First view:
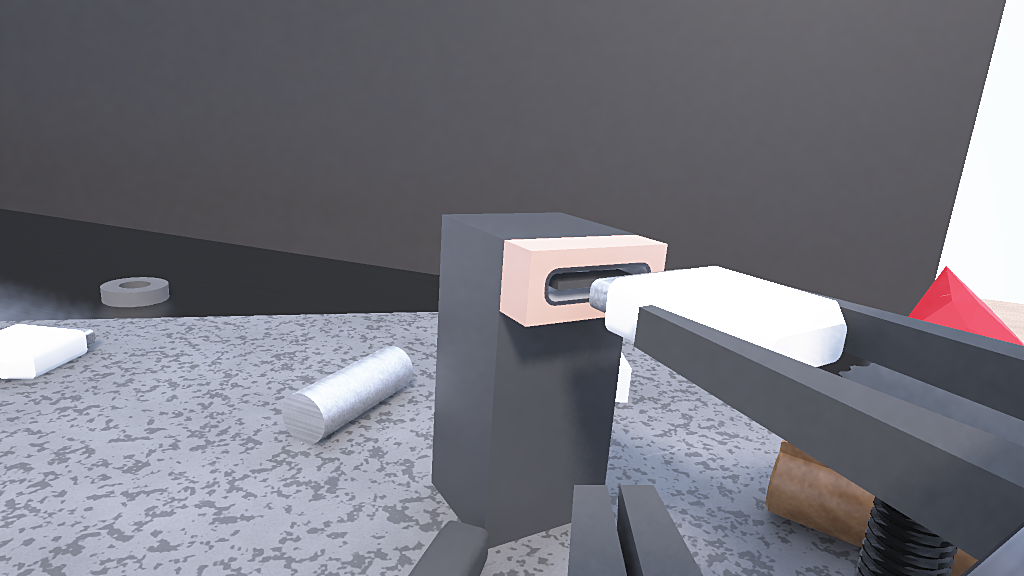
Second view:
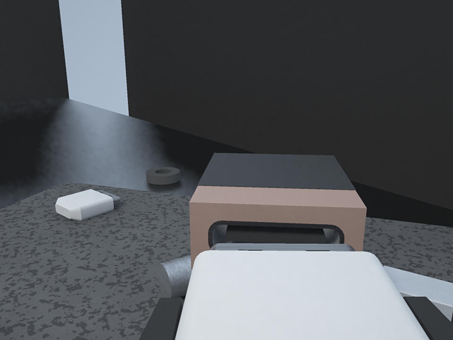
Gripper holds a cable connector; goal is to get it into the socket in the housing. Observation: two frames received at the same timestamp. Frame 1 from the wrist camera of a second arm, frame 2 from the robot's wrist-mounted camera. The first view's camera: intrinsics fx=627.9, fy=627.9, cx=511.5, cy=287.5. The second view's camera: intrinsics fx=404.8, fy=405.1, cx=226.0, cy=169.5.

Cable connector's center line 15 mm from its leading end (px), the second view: x=288, y=295

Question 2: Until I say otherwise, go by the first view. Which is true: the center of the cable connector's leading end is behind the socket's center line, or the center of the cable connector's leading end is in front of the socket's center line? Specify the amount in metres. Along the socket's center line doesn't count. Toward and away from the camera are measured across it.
0.0002 m behind

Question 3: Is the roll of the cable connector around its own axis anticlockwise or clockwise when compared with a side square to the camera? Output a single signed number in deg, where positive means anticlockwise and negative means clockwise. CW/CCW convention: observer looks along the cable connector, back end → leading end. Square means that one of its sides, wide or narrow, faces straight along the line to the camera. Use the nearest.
20
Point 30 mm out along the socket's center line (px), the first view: x=680, y=316
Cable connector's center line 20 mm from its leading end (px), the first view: x=702, y=310
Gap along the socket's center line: 0.0143 m
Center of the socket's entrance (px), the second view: x=275, y=240

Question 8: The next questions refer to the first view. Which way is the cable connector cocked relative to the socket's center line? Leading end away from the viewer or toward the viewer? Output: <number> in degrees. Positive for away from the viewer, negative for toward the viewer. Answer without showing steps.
-3

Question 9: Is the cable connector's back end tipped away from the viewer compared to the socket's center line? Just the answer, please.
Yes

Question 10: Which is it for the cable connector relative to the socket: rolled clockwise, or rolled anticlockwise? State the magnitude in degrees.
1 deg anticlockwise
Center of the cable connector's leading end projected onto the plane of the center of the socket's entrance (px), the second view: x=279, y=231
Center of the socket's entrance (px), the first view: x=600, y=283
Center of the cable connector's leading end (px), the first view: x=639, y=287
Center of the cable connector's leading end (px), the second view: x=281, y=257
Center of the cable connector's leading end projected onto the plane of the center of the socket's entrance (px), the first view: x=604, y=273

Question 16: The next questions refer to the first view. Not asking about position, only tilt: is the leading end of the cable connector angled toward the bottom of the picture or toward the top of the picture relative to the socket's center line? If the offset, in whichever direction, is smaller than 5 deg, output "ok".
ok
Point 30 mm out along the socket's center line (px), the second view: x=278, y=308
